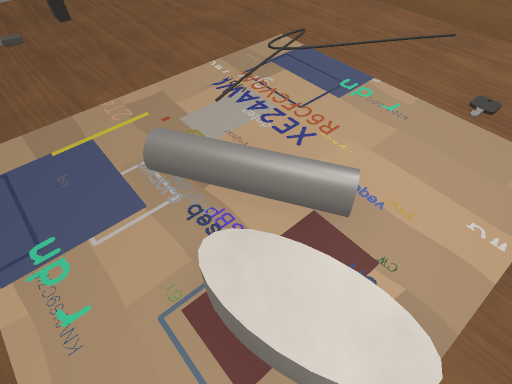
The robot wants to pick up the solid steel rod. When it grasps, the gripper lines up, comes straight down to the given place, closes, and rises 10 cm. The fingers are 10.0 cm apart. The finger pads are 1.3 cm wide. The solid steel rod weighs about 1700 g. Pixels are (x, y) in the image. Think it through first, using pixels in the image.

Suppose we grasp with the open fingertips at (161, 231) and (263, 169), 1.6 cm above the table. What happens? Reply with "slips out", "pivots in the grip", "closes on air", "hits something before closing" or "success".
Way in: a finger hits the solid steel rod at (268, 153).
Answer: hits something before closing
